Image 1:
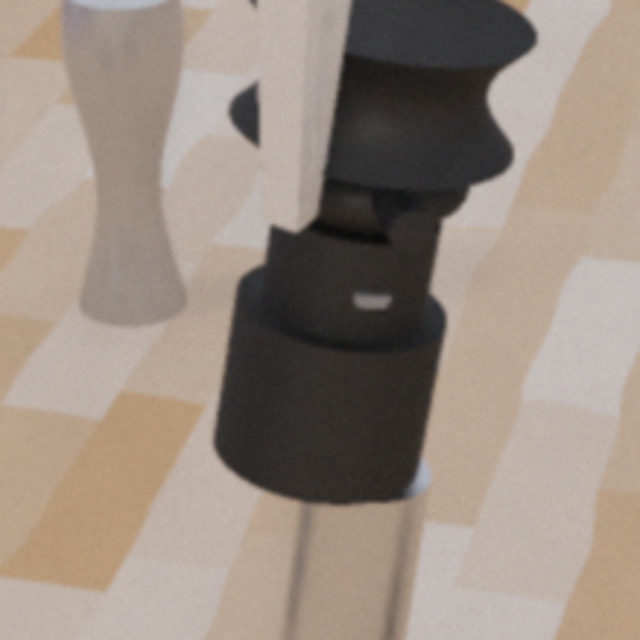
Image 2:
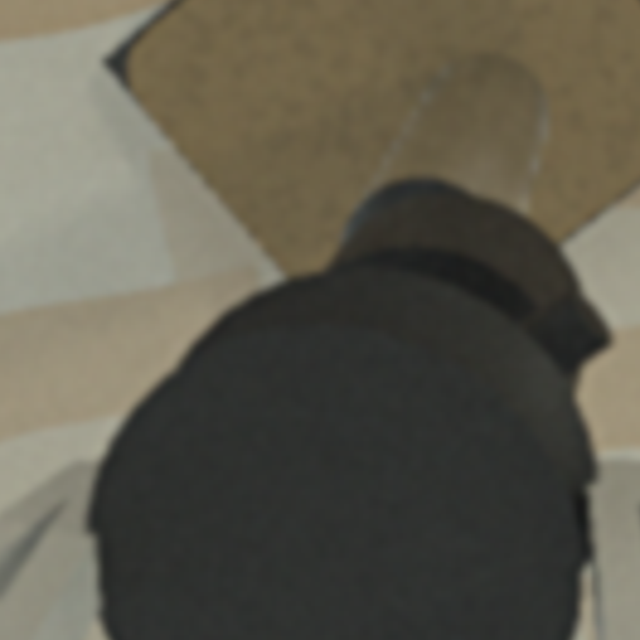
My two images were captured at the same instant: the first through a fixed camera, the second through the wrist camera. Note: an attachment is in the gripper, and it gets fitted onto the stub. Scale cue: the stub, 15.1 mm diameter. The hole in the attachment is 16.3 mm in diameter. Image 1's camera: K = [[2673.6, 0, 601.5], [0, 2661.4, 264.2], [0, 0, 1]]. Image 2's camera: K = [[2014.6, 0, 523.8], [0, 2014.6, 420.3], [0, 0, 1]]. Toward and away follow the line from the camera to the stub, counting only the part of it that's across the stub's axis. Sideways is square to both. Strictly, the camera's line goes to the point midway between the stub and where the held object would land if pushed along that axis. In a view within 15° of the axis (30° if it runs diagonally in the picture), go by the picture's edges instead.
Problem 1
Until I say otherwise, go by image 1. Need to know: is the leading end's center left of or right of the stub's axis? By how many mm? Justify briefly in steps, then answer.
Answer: Leading end at x=316, y=453, stub at x=368, y=469
Gap along the axis ≈ 1.4 mm
Pushed straight on, it lands at x=314, y=464
Its miss has a component of 53.4 px left
Scale that way ≈ 8.57 px/mm
Offset = 53.4 / 8.57 = 6.2 mm
=> 6.2 mm left
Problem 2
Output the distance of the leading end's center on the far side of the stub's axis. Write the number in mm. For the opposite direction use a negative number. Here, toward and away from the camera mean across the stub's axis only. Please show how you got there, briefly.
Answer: Image 1: leading end at x=316, y=453, stub at x=368, y=469
Image 2: leading end at x=453, y=326, stub at x=423, y=260
Let g be the gap along the axis, d the offset away from image 1's camera, and s the offset to the right in image 1
s ≈ -6.2 mm
In image 1 it looks 0.9 mm out along the axis: 0.86 g + 0.5 d + 0.01 s = 0.9
In image 2 it looks 4.7 mm across the axis (right is positive): -0.71 d - 0.7 s = 4.7
Solving: g = 1.4 mm, d = -0.5 mm
=> -0.5
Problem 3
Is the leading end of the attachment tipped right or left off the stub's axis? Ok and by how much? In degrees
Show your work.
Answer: Leading end at x=316, y=453
50 mm back along its center line: x=385, y=57
If it were straight, that would be at x=370, y=59
The difference has a component of 14.0 px right
At about 9.22 px/mm, that's 14.0 / 9.22 = 1.5 mm
Its rear end leans asin(1.5 / 50) = 2° that way, so its leading end points left
=> 2° left
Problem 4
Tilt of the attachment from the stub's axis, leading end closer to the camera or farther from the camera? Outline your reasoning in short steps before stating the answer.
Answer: If it were straight, the attachment would be seen about 60° from end-on
It's seen about 62° from end-on
Its rear end leans 62 - 60 = 2° farther from the camera, so its leading end points closer to the camera
=> closer
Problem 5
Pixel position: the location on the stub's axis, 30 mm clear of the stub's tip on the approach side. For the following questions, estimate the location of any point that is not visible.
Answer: x=401, y=241
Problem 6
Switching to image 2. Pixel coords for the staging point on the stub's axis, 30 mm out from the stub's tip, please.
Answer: x=377, y=366
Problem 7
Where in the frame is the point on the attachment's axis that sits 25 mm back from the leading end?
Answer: x=408, y=415
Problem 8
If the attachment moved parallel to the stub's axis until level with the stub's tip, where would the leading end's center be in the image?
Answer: x=455, y=321
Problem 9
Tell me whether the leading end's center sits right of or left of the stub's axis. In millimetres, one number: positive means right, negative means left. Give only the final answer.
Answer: 4.6
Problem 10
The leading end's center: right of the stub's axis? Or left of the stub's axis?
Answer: right
